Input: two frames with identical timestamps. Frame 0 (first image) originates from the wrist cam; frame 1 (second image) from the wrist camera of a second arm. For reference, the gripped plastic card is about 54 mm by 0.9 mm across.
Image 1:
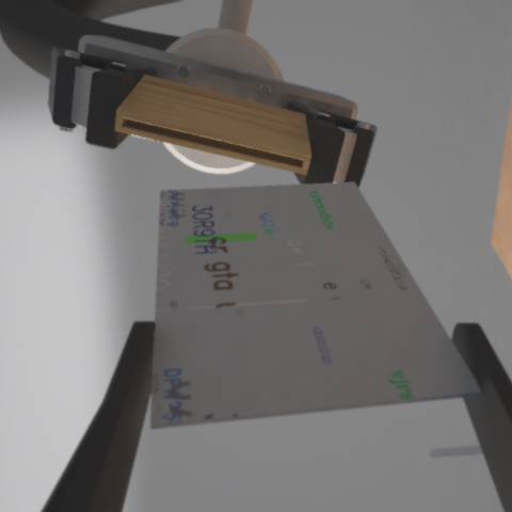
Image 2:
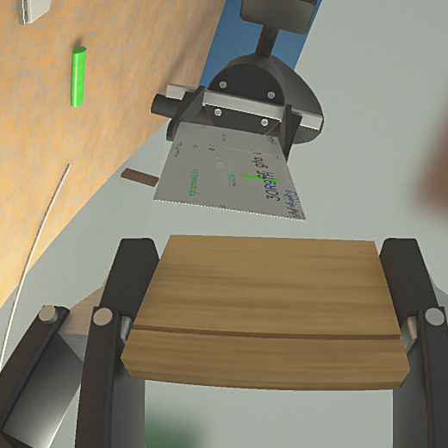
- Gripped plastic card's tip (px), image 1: (259, 187)
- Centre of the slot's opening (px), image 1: (214, 143)
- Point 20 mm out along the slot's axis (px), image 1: (208, 167)
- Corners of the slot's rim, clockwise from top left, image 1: (122, 118), (304, 160), (302, 168), (121, 126)
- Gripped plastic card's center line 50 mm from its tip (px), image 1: (288, 286)
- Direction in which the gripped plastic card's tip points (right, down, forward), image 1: [-0.16, -0.58, 0.80]
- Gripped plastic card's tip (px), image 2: (231, 209)
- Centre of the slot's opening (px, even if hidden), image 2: (271, 246)
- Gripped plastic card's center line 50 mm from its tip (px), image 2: (229, 154)
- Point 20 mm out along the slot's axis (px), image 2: (273, 211)
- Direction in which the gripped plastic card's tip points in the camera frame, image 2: [0.10, 0.60, -0.80]
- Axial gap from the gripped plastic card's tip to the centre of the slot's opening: 22.5 mm
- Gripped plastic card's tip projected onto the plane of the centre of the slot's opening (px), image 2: (221, 248)
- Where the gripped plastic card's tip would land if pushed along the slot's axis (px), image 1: (261, 158)
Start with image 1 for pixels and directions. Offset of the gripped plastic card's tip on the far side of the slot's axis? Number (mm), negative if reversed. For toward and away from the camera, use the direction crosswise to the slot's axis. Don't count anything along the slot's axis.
2.0
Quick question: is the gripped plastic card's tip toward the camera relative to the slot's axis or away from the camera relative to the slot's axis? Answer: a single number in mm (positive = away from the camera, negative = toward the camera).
2.0
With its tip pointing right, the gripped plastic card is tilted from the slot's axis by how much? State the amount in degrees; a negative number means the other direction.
-8.1
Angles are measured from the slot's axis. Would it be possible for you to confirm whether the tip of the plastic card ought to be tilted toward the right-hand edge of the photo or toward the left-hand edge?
It ought to be tilted toward the right-hand edge.
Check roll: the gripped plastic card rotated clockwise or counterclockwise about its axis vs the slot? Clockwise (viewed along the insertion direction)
Counterclockwise
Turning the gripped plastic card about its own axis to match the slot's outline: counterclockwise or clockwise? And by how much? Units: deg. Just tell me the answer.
Clockwise, 12.7 degrees
